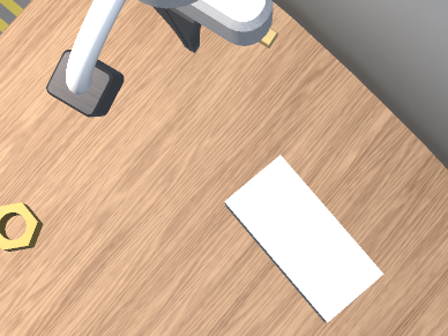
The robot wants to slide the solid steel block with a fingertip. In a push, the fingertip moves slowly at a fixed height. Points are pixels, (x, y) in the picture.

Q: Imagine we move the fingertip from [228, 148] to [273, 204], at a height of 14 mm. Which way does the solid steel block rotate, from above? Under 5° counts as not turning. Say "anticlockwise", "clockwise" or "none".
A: none
